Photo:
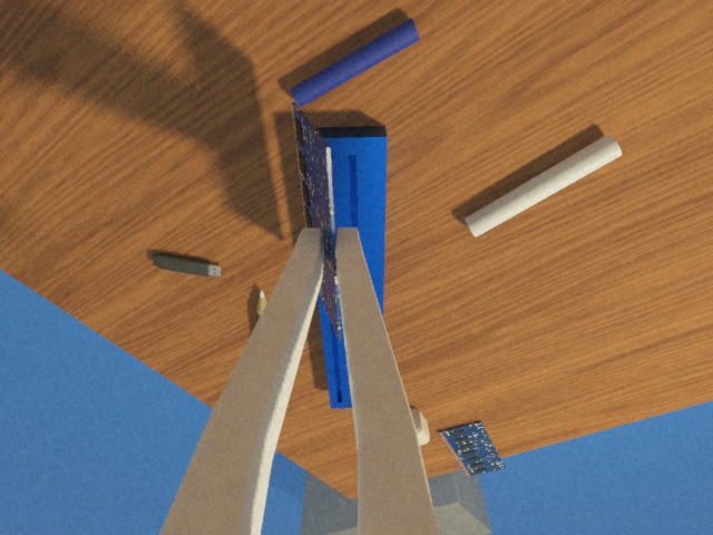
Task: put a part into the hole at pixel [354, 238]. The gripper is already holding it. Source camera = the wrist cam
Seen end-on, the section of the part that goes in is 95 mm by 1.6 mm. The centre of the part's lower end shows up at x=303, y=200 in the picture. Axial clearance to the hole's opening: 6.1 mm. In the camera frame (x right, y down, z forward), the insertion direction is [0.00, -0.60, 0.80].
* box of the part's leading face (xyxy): [291, 107, 312, 270]
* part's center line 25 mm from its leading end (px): x=316, y=226
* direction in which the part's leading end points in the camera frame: [-0.34, -0.58, 0.74]
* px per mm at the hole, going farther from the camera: 1.5
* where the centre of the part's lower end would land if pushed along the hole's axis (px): x=305, y=194
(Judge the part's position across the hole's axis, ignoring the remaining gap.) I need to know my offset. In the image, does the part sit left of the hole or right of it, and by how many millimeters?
Left of it, 29 mm
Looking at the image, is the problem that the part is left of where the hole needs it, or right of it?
It's left of it.
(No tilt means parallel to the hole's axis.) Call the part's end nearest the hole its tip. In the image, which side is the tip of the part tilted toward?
Left
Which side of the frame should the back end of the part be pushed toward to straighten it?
Left
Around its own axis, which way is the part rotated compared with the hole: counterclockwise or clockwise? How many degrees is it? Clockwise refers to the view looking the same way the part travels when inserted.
0°
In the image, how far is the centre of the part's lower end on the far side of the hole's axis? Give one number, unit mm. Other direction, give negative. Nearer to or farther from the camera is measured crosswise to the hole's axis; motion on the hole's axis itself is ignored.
-24
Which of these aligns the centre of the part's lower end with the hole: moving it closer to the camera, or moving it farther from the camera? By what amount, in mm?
24 mm farther
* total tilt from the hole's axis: 20°
